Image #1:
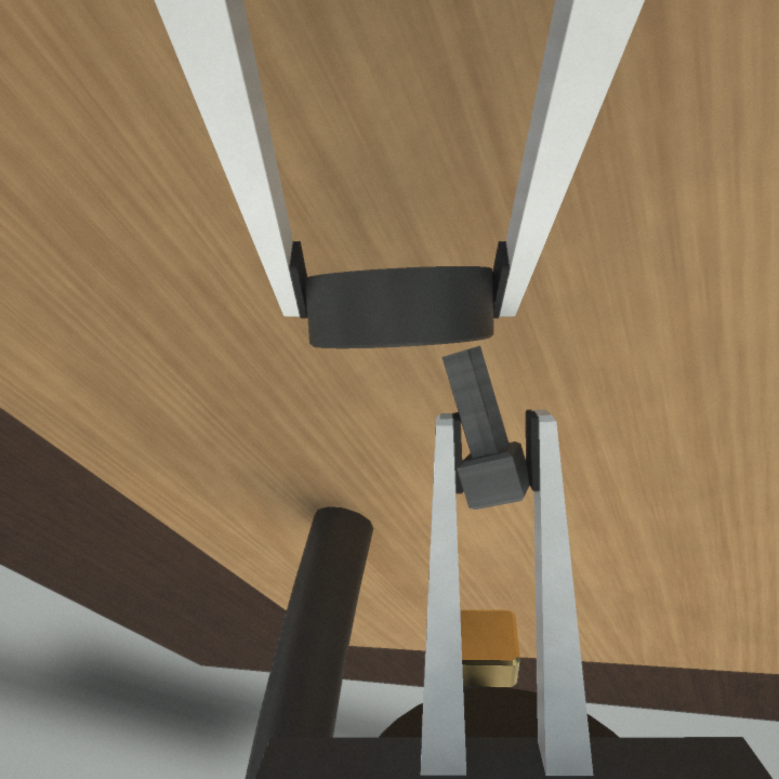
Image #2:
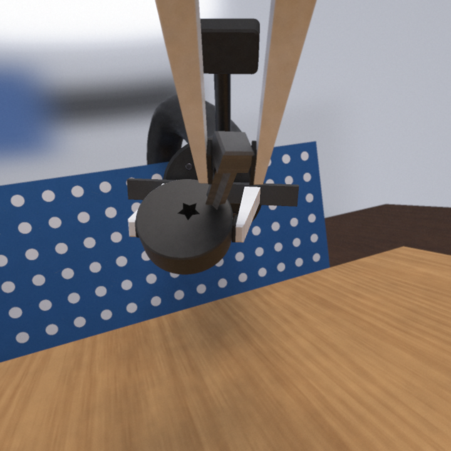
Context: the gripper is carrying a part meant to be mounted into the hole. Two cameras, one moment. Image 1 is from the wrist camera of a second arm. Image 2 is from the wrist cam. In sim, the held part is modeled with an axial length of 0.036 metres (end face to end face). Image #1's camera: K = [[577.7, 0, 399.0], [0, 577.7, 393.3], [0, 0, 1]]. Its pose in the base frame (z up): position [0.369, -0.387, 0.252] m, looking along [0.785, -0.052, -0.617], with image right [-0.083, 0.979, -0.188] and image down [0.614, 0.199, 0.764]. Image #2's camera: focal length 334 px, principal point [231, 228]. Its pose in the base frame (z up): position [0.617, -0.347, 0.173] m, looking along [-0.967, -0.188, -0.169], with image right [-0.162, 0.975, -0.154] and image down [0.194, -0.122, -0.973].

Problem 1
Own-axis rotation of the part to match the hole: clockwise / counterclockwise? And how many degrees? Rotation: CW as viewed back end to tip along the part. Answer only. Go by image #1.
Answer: clockwise, 16.4 deg

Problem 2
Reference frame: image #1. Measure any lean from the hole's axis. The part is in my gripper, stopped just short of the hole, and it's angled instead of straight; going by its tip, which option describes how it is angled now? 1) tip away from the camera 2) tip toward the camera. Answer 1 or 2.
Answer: 1

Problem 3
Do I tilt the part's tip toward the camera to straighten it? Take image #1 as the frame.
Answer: Yes.

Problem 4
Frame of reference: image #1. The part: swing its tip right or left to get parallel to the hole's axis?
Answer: right

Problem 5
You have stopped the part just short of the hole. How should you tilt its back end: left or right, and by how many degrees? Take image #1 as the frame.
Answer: Left, 14.1°

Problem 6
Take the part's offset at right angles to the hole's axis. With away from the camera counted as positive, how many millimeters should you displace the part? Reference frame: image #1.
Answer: 3.7 mm

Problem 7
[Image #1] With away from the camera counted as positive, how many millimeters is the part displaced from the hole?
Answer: -3.7 mm
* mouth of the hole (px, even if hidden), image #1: [408, 341]
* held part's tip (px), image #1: [459, 351]
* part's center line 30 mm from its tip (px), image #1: [495, 474]
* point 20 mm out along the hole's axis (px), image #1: [412, 423]
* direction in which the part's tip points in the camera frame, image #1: [-0.29, -0.96, -0.04]
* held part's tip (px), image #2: [214, 201]
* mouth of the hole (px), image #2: [188, 210]
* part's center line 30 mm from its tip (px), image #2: [231, 152]
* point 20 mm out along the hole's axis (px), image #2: [184, 183]
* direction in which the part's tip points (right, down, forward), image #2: [-0.26, 0.57, 0.78]
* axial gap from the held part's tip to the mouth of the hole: 2.8 mm
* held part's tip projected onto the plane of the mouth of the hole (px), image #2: [214, 204]
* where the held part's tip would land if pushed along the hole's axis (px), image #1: [458, 339]
